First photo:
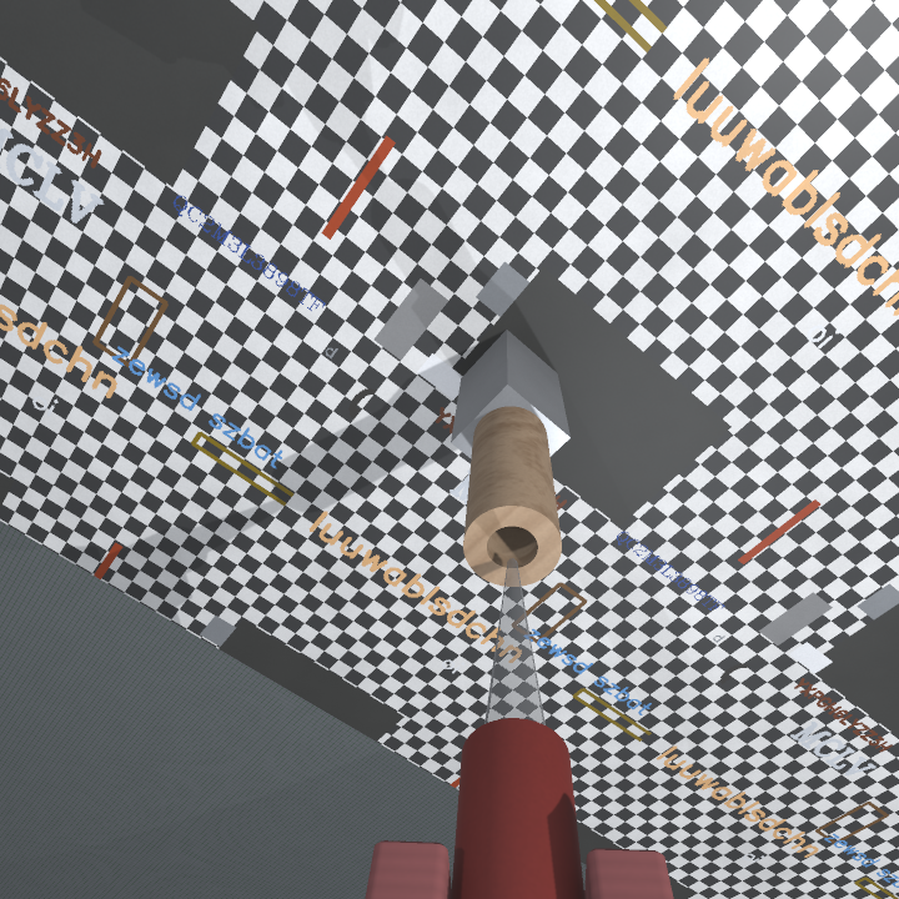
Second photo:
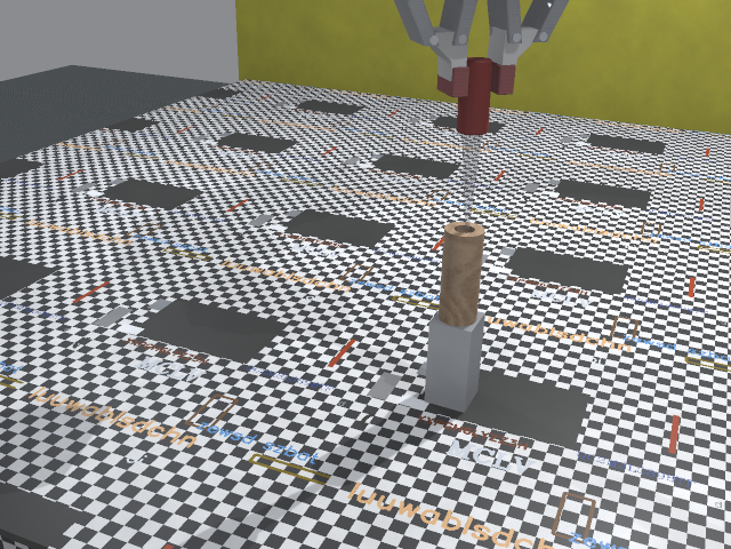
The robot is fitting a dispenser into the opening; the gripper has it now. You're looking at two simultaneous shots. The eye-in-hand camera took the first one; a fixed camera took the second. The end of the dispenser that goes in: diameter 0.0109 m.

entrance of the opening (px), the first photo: (512, 547)
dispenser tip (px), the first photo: (512, 562)
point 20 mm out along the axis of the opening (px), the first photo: (513, 604)
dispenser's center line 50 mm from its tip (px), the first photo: (515, 735)
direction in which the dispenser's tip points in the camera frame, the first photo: [0.08, -0.40, 0.91]
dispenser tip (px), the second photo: (467, 228)
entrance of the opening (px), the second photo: (464, 229)
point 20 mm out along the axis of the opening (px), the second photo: (467, 195)
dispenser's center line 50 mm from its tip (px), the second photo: (471, 139)
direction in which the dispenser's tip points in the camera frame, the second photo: [0.00, 0.92, 0.38]
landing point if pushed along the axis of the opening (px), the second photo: (466, 230)
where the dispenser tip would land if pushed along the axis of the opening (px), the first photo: (512, 557)
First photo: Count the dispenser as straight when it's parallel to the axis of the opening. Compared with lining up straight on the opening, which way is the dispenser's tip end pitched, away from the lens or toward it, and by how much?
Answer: Away from the lens, 3.0°
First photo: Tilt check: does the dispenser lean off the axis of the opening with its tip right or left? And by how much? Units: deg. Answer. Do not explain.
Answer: right, 0.1 degrees
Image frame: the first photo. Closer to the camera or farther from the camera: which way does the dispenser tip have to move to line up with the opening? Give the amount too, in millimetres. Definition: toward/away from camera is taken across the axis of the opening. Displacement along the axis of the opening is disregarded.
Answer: closer, 2.9 mm
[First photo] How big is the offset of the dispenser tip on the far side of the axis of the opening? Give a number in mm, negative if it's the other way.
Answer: 2.9
